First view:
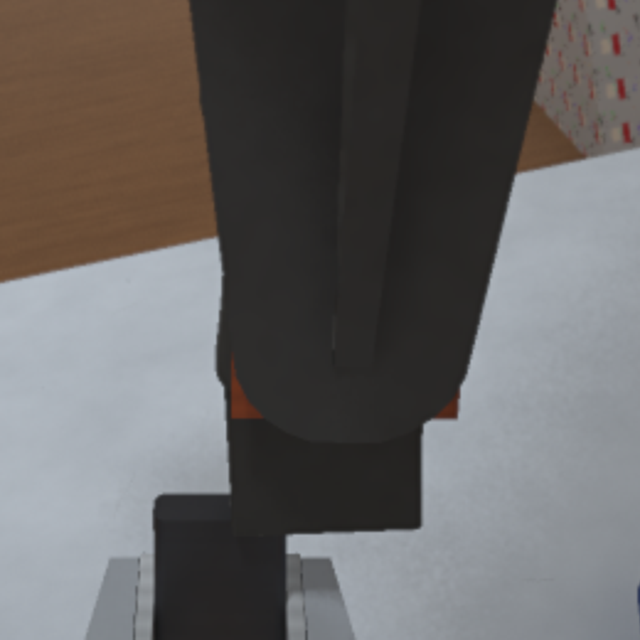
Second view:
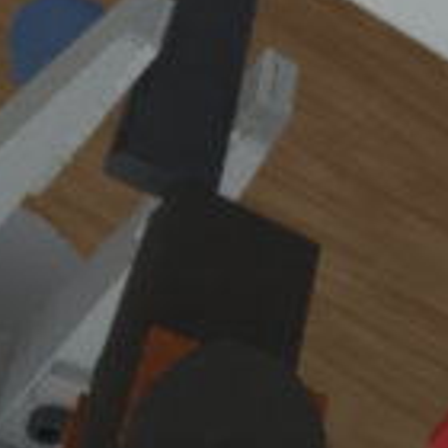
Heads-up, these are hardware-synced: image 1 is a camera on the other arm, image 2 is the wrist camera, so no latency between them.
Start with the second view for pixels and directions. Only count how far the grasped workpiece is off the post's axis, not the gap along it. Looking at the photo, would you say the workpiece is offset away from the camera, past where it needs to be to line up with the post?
Yes
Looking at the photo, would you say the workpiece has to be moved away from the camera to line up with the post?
No
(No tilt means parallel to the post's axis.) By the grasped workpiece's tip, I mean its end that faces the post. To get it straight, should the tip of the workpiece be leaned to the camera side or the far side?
Lean it 4° to the far side.
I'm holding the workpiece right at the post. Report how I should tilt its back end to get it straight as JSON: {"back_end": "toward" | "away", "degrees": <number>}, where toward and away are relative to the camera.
{"back_end": "toward", "degrees": 4}
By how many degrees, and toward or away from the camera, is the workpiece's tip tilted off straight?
4 degrees, toward the camera.
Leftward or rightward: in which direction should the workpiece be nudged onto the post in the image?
Leftward
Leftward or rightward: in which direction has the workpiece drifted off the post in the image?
Rightward
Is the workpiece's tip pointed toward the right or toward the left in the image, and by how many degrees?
Toward the right, 4°
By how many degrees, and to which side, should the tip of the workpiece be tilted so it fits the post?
4° to the left
